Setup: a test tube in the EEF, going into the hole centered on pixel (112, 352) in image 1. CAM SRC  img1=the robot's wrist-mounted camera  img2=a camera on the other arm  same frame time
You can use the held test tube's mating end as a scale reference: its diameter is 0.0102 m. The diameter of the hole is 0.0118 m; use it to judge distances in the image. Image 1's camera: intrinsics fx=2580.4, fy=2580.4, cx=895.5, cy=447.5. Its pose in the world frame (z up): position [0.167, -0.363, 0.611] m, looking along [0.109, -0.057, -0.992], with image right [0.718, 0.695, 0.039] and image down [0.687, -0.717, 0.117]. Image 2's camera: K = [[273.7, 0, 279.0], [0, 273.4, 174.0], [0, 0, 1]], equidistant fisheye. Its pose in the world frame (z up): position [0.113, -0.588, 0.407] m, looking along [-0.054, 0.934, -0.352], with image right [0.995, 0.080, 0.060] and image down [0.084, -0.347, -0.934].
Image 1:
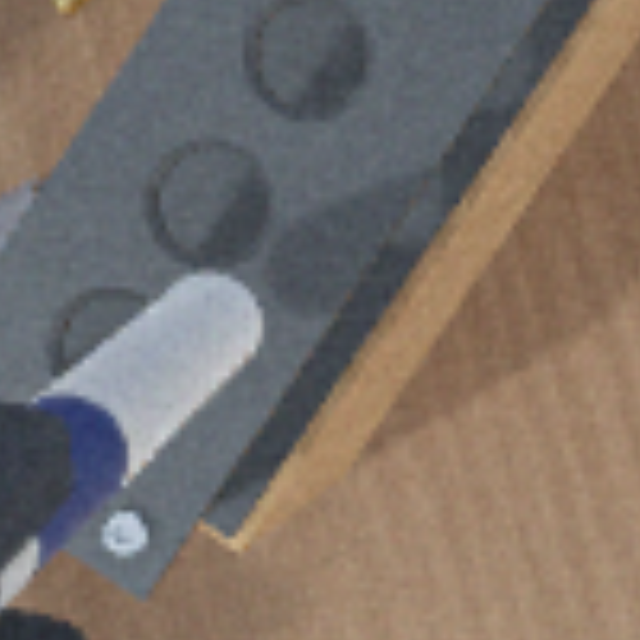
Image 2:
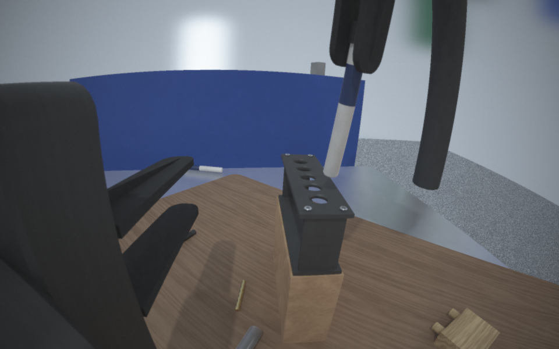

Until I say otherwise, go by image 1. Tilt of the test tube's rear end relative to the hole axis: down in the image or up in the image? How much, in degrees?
Down, 9 degrees

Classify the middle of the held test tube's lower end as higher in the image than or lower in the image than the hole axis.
Higher

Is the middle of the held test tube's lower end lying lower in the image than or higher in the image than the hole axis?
Higher

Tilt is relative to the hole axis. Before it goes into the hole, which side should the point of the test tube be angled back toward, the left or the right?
It should be angled back toward the left.

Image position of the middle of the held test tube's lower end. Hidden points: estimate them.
[214, 320]

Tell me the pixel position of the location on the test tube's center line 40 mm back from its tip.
[97, 426]

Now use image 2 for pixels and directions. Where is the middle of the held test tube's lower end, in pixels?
[330, 174]

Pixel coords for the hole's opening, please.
[318, 198]

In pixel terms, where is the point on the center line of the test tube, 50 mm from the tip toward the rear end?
[347, 101]

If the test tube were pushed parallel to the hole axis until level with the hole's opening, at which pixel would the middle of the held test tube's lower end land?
[328, 191]

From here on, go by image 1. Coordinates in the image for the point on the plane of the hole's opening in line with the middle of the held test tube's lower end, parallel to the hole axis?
[240, 312]
